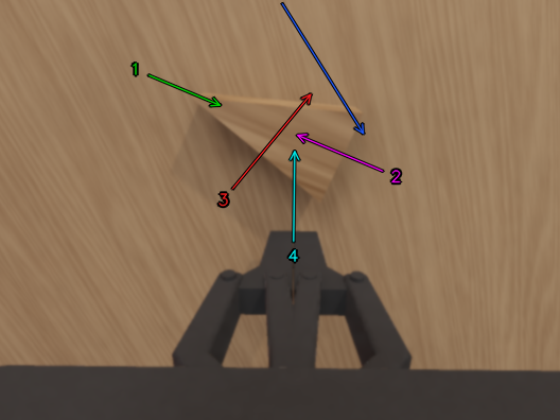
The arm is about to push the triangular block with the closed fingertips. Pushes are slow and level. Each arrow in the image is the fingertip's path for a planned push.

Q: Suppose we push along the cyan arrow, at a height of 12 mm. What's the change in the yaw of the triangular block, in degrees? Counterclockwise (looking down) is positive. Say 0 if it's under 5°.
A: 33
